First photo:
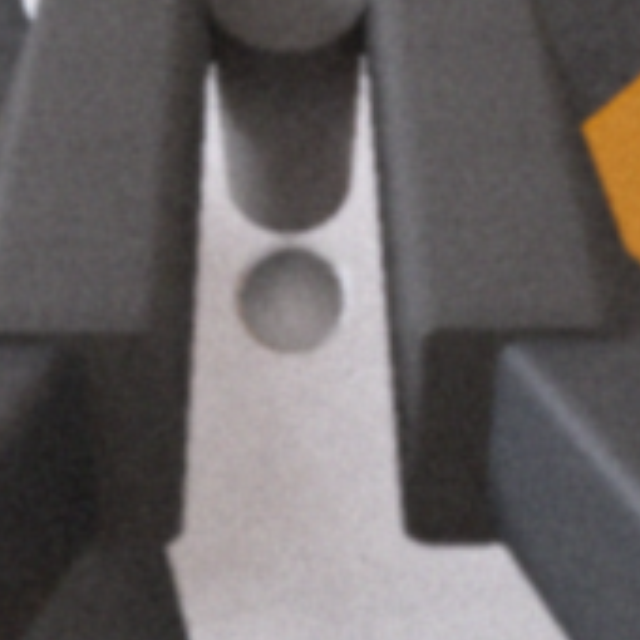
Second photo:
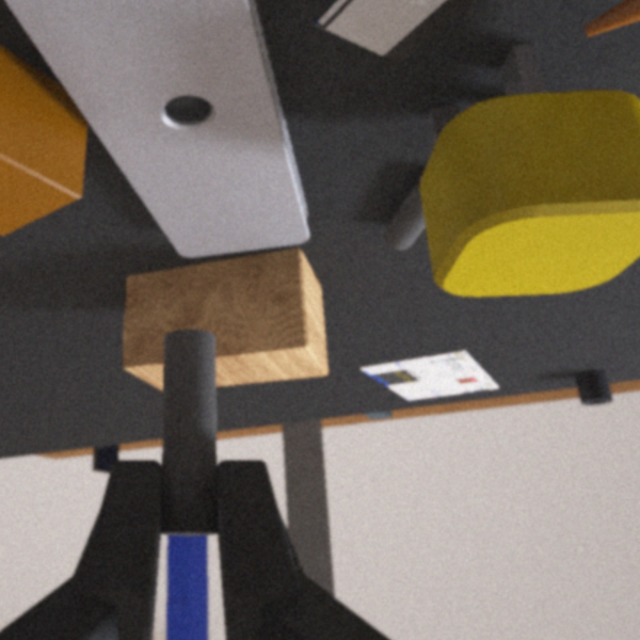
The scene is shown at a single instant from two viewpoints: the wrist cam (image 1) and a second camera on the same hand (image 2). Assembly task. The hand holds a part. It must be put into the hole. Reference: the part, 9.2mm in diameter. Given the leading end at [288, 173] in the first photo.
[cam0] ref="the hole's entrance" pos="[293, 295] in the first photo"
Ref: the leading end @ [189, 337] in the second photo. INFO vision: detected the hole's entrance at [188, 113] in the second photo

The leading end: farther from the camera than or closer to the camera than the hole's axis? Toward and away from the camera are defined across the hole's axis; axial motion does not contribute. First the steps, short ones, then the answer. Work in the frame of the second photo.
The second photo: leading end at [189, 337], hole at [188, 113]
The first photo: leading end at [288, 173], hole at [293, 295]
Let g be the gap along the axis, d the offset away from the second photo's camera, and s the offset to the right in the second photo
s ≈ 0.3 mm
In the second photo it looks 38.6 mm out along the axis: 0.79 g + 0.62 d = 38.6
In the first photo it looks 8.6 mm out along the axis: 0.26 g + 0.97 d - 0.01 s = 8.6
Solving: g = 53.1 mm, d = -5.4 mm
Final answer: Closer
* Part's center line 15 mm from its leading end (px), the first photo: [288, 95]
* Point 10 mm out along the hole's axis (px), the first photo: [293, 267]
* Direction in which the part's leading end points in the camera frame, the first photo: [0.01, 0.44, 0.90]
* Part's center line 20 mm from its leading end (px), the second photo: [189, 451]
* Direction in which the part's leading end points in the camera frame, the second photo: [0.00, -0.92, 0.39]
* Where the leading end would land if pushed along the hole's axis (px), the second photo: [189, 96]
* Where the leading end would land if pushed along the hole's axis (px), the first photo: [290, 350]
